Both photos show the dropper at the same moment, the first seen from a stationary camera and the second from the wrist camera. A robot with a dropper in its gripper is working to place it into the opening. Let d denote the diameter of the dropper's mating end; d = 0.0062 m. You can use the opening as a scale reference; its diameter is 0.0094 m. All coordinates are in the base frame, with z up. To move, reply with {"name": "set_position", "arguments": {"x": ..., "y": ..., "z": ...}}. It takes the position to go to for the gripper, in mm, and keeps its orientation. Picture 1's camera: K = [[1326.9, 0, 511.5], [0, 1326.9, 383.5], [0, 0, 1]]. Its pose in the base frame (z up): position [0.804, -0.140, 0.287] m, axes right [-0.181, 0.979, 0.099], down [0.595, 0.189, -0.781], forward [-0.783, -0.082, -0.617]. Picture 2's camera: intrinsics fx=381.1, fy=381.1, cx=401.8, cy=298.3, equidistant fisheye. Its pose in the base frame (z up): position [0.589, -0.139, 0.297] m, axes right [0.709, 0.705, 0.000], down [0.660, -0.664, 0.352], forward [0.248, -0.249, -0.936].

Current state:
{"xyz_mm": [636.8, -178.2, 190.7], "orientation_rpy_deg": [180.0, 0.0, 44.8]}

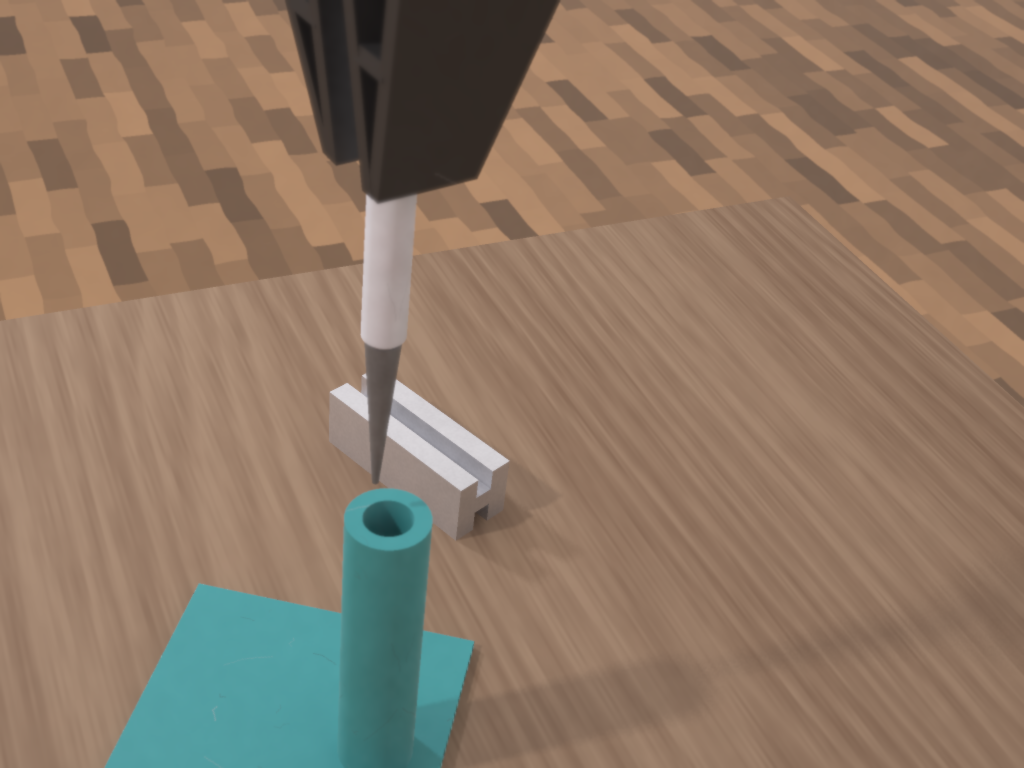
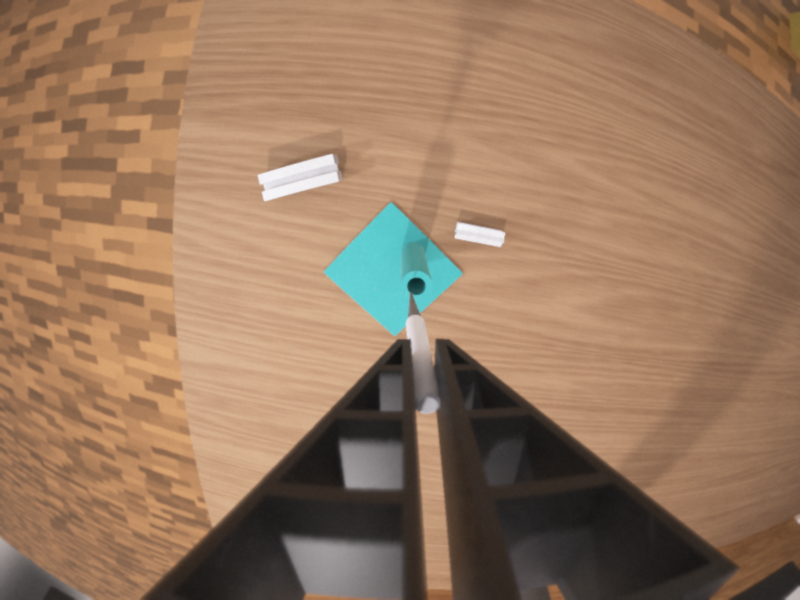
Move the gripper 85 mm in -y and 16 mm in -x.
{"name": "set_position", "arguments": {"x": 620.8, "y": -263.2, "z": 190.7}}
